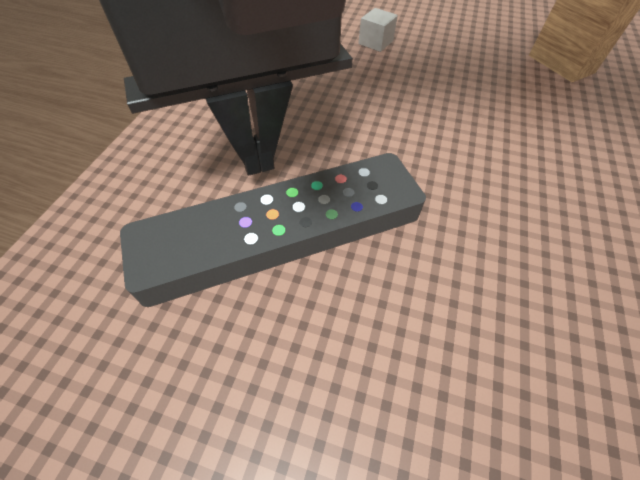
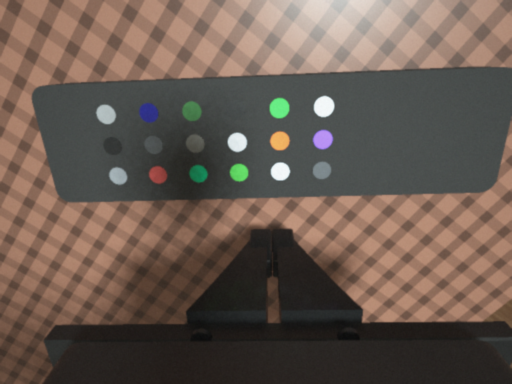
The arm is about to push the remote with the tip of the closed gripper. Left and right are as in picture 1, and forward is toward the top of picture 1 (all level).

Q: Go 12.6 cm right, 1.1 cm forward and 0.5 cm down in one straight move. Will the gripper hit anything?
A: Yes.
